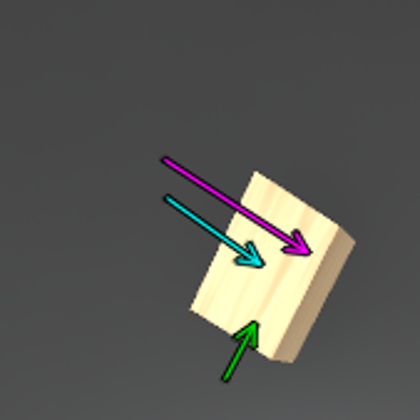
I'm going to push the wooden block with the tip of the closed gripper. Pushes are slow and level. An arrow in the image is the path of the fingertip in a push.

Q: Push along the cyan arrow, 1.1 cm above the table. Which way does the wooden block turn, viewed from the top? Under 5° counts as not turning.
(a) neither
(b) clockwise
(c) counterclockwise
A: a
